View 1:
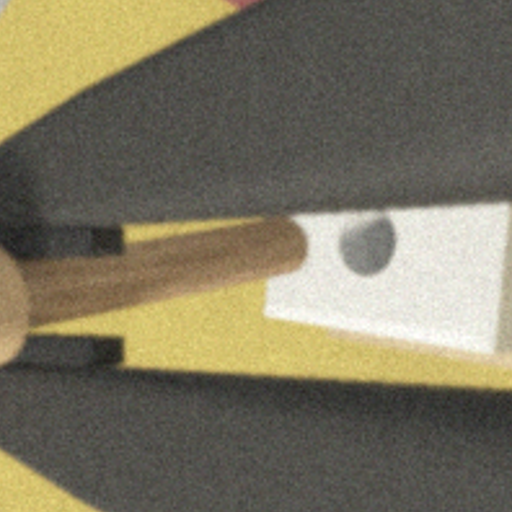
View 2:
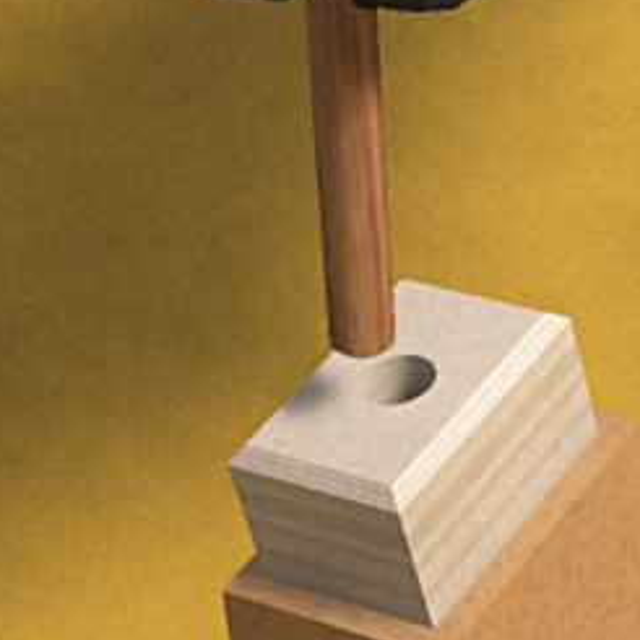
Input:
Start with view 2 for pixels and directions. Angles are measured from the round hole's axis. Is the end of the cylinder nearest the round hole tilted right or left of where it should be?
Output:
left

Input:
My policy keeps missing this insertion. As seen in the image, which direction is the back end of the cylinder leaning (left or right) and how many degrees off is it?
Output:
Right, 10 degrees

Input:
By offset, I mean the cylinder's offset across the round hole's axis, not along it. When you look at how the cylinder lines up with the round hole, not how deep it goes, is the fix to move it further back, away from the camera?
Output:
Yes

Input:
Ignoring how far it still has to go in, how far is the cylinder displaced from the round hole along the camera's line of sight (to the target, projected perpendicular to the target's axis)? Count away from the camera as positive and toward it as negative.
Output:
-3.1 mm

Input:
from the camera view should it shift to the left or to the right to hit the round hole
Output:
to the right

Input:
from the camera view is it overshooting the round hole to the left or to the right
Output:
to the left
